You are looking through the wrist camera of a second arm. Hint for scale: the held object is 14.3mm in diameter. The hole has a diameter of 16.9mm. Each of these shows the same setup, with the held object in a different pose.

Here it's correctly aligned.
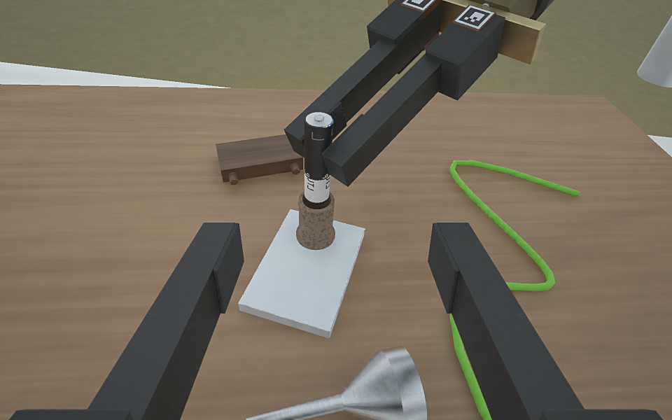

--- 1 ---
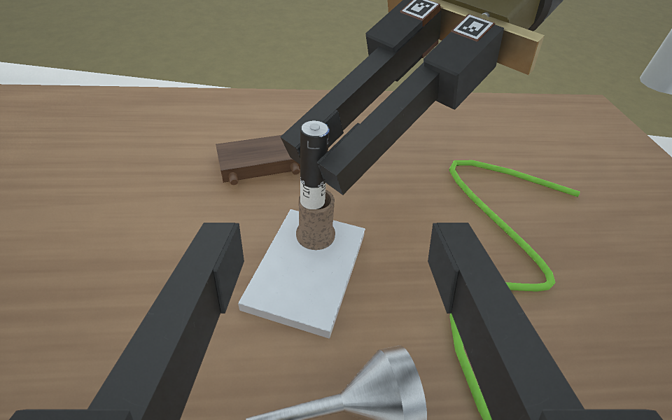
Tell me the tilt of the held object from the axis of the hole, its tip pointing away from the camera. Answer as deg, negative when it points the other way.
1

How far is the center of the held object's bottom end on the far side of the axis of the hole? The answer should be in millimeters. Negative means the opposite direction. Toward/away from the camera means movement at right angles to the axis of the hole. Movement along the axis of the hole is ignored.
-1.9

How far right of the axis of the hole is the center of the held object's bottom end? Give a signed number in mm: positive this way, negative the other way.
-2.4

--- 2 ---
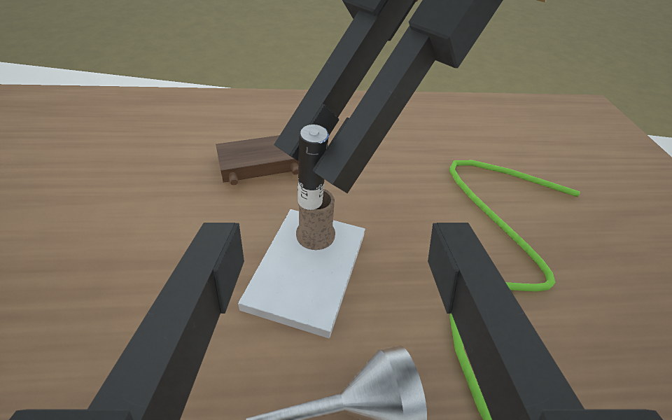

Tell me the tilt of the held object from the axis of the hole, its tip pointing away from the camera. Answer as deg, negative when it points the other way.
6

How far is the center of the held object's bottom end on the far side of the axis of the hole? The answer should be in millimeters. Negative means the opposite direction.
-2.2

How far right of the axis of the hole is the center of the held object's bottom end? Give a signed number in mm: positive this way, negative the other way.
-3.8

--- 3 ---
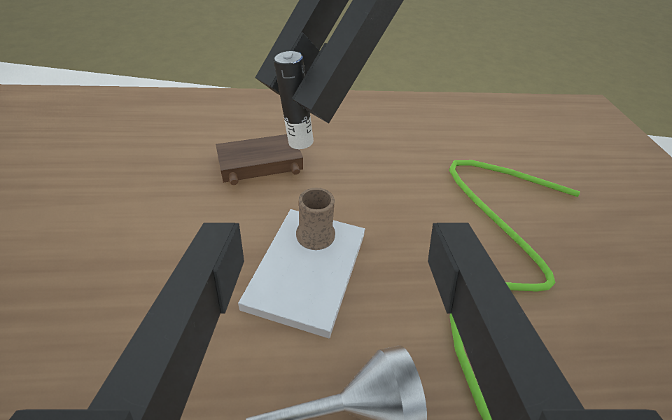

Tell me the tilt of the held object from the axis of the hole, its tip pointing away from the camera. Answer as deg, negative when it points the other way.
0

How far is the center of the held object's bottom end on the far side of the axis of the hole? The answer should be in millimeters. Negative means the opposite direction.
20.8

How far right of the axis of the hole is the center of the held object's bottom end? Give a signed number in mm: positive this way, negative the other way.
-9.3

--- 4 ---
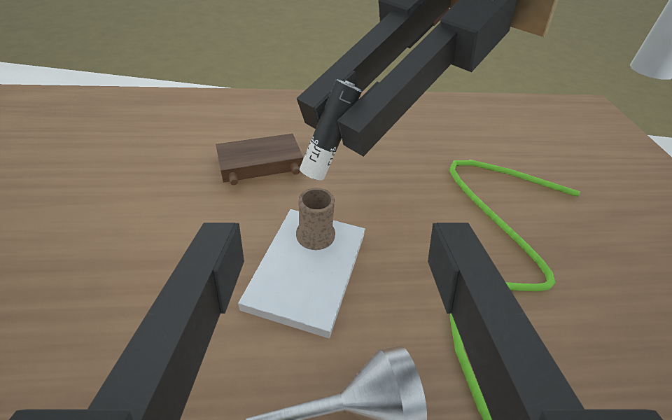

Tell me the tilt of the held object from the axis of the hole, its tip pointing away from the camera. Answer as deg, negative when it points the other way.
-21

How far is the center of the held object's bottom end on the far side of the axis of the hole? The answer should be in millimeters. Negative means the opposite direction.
-3.2

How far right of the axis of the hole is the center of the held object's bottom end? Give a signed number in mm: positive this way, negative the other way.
-3.1

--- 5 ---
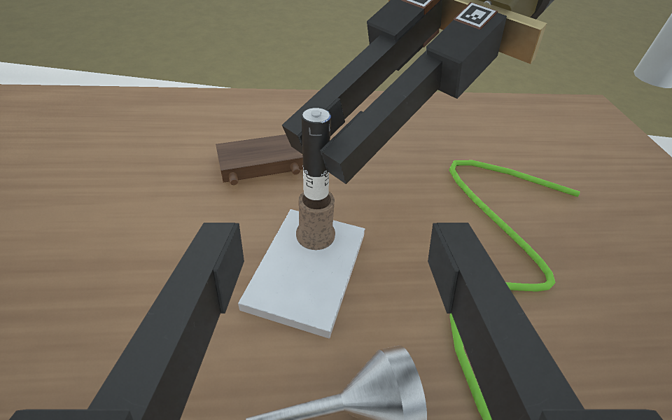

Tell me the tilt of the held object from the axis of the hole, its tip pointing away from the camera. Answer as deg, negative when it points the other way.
-1

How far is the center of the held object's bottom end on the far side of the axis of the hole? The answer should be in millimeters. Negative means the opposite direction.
-0.3

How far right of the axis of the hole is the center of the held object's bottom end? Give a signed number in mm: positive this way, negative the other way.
-0.4
